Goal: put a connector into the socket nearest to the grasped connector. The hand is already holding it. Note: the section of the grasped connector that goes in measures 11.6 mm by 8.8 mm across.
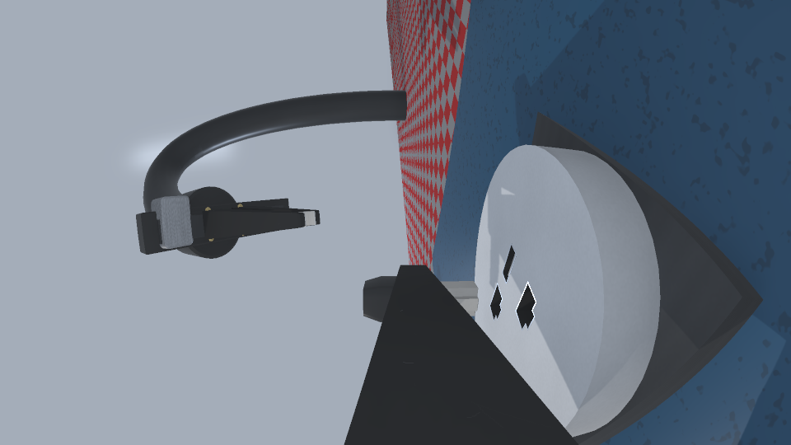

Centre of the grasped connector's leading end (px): (474, 298)
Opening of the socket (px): (495, 302)
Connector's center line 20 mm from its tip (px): (422, 299)
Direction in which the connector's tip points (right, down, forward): [1.00, 0.01, 0.00]
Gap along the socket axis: 7.2 mm
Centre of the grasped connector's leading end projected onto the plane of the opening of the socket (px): (492, 297)
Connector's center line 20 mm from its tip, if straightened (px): (422, 299)

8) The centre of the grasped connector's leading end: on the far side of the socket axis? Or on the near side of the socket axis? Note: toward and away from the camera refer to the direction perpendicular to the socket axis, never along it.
Far side

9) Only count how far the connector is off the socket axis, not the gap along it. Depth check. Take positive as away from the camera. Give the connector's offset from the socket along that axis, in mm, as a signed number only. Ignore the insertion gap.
+3.8

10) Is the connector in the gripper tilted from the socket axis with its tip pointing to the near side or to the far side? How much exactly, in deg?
0.0°

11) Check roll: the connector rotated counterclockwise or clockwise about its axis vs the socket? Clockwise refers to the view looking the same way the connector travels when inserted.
Counterclockwise

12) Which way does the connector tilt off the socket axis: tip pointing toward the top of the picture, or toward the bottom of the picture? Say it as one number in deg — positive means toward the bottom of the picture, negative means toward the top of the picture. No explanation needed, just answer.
0.0
